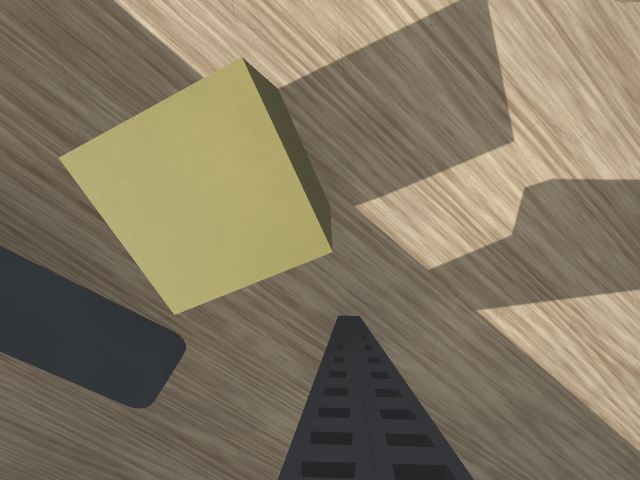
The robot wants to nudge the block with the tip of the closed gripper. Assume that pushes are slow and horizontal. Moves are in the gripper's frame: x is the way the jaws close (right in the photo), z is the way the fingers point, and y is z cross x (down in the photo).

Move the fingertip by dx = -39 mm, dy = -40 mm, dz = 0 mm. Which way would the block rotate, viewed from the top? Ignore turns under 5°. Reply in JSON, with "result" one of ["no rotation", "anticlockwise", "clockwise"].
{"result": "clockwise"}
